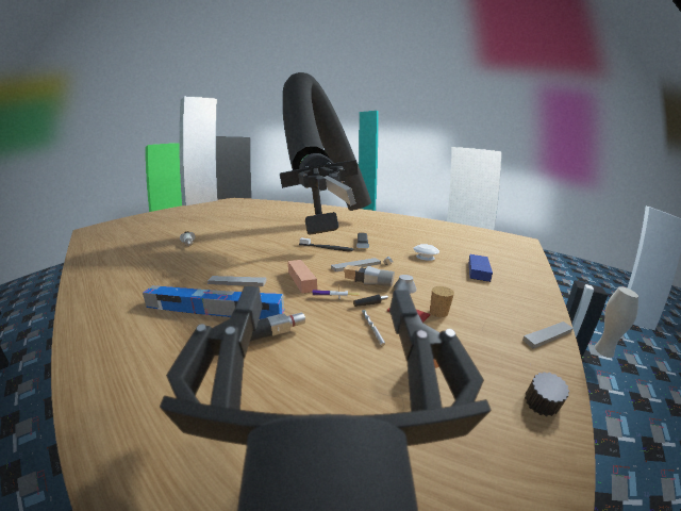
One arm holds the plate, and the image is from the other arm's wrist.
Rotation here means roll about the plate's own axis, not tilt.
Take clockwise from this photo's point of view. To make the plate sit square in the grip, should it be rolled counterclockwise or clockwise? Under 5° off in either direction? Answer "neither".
Clockwise
